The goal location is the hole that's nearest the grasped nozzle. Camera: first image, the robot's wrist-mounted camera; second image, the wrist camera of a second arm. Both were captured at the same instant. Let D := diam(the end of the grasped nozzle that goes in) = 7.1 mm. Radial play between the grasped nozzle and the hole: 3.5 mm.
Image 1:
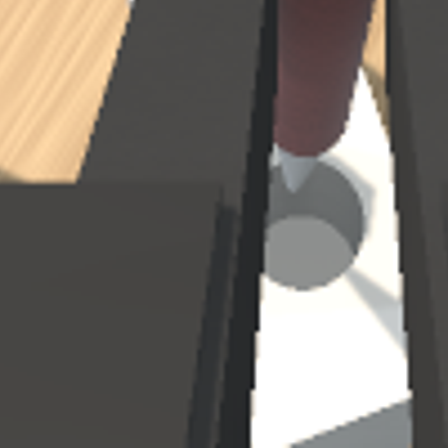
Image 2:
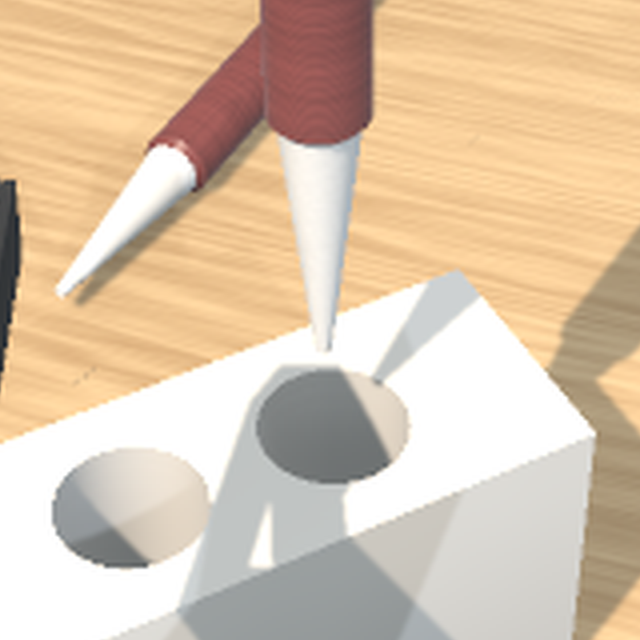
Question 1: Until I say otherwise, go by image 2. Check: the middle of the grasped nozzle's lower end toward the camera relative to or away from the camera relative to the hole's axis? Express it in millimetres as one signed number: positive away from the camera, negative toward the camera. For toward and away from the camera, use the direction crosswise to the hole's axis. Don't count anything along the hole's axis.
-1.4
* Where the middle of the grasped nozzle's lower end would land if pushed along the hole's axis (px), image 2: (324,436)
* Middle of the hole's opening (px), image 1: (303,223)
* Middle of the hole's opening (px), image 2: (333,425)
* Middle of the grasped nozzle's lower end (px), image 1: (293,185)
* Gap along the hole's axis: 11.5 mm
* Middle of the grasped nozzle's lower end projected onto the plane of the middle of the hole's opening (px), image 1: (292,213)
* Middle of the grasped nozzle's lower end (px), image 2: (323,348)
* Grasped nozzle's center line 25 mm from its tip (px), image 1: (304,114)

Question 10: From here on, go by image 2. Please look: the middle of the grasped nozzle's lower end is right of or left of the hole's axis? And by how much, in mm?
0.8 mm left

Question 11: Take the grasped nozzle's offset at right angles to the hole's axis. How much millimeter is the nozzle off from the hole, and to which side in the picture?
0.8 mm to the left

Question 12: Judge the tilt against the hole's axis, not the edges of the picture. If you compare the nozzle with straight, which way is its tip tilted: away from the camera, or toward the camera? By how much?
Toward the camera, 2.3 degrees
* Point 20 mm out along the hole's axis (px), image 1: (305,173)
